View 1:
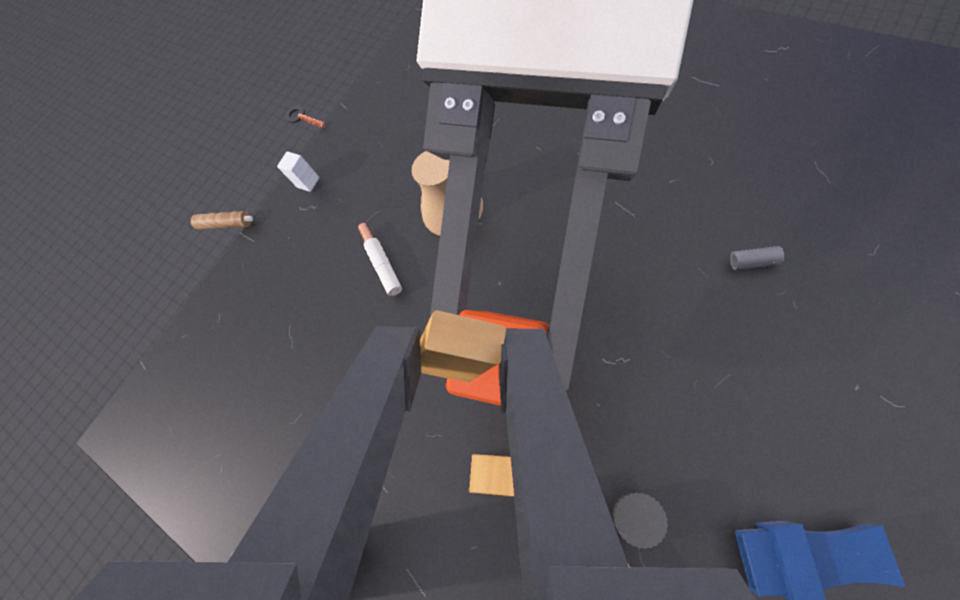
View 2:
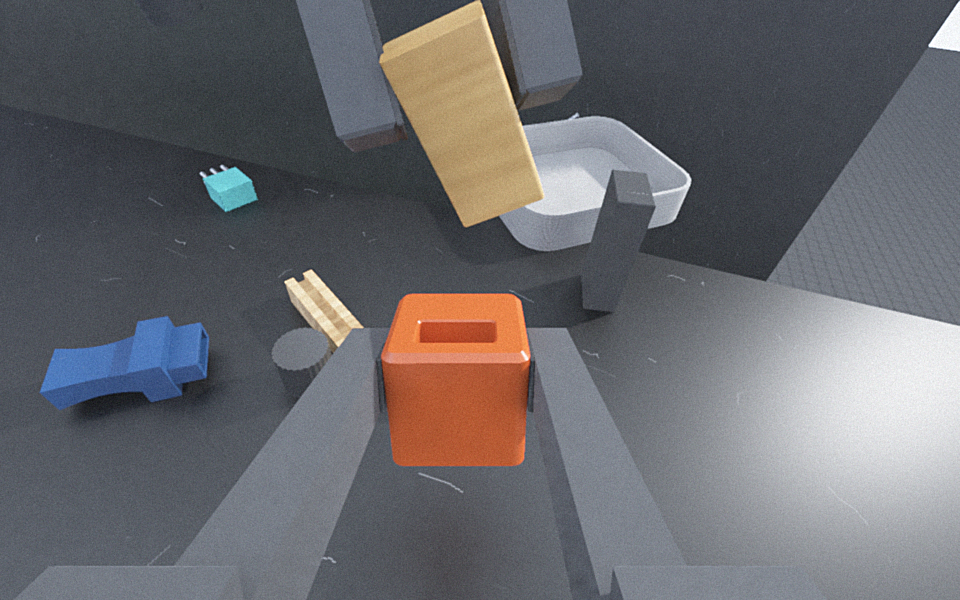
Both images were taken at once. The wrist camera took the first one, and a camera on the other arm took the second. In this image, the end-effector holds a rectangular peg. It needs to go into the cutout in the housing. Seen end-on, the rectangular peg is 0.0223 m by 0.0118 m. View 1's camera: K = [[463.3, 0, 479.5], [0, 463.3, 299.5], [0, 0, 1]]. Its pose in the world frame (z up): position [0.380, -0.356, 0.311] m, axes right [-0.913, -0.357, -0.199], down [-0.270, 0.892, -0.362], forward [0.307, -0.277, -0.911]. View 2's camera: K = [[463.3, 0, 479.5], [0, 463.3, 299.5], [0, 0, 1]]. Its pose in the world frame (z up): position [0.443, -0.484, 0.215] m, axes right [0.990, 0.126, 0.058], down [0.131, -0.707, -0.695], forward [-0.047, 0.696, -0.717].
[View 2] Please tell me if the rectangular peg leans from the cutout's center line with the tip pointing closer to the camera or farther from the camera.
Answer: farther
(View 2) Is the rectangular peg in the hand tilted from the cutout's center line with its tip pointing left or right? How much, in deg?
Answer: right, 21°
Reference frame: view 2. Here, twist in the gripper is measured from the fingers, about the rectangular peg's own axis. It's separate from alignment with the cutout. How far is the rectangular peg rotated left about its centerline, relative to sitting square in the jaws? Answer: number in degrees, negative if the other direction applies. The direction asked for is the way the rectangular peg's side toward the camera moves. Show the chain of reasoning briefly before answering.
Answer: Across its tip, its midline runs from x=462, y=214 to x=541, y=185
Square in the fingers, that would run from x=463, y=218 to x=539, y=182
So it's rolled about 9° left
So: +9
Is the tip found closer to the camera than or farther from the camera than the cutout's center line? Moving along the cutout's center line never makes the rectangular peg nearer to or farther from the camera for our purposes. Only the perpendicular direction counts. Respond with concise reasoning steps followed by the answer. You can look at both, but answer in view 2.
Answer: Tip at x=501, y=200, cutout at x=456, y=330
Gap along the axis ≈ 36.6 mm
Pushed straight in, it lands at x=498, y=320
Its miss has a component of 10.0 px farther from the camera
Scale that way ≈ 1.7 px/mm
Offset = 10.0 / 1.7 = 5.9 mm
So: farther
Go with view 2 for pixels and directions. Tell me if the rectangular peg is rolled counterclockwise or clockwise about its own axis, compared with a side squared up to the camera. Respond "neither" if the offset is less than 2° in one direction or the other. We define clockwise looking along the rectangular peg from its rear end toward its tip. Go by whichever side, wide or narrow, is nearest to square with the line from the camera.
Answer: clockwise
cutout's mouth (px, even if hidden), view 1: x=497, y=346
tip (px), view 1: x=444, y=361
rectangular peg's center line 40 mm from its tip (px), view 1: x=464, y=339
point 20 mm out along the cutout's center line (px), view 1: x=488, y=349
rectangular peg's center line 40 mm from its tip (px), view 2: x=437, y=49
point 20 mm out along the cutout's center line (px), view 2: x=454, y=267
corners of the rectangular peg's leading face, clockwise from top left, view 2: x=461, y=202, x=538, y=173, x=545, y=198, x=463, y=228
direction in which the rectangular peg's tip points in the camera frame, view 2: [0.36, 0.63, 0.69]
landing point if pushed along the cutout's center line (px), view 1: x=467, y=354
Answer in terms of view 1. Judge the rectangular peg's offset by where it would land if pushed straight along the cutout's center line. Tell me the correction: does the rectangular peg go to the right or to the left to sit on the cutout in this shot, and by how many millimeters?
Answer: To the right, 13.5 millimeters
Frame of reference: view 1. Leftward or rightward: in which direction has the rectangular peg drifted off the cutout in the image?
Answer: Leftward
